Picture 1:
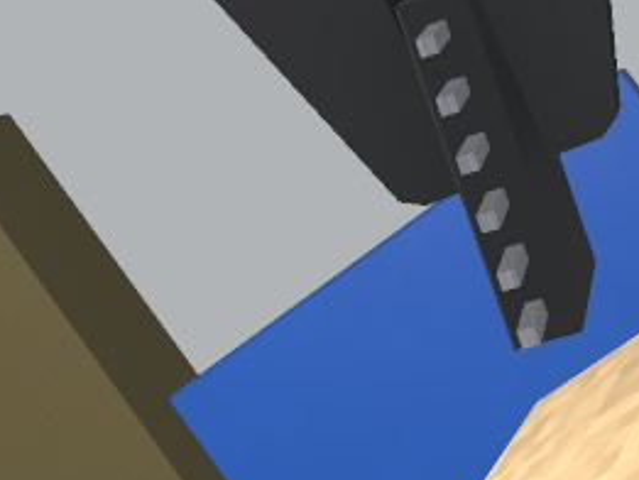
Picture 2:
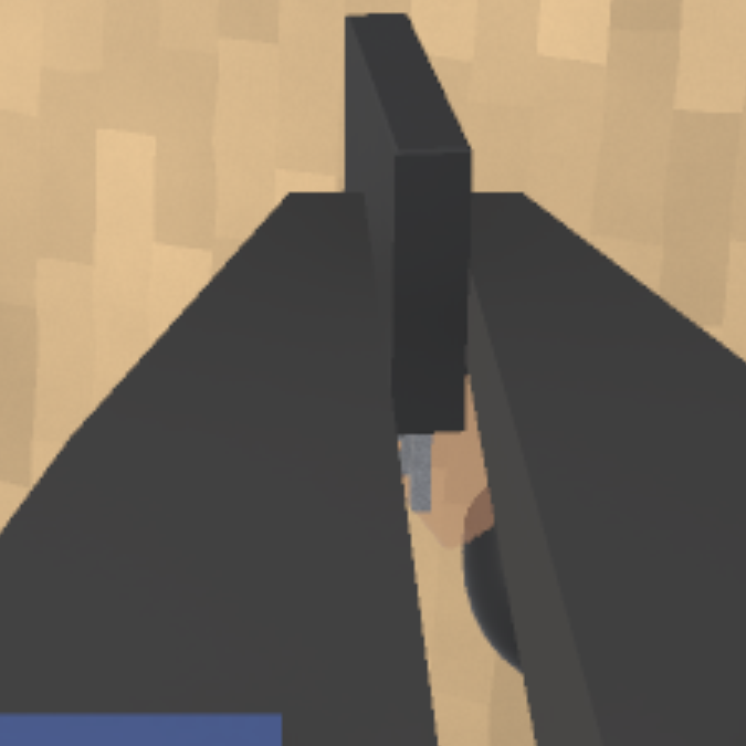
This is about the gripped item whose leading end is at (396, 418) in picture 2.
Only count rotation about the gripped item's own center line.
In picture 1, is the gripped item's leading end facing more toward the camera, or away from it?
toward

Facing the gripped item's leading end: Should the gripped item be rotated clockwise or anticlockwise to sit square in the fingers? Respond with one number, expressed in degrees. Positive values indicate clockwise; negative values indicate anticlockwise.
-5

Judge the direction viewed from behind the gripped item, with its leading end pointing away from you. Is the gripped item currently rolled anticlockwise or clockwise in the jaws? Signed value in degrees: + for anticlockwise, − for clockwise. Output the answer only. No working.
5
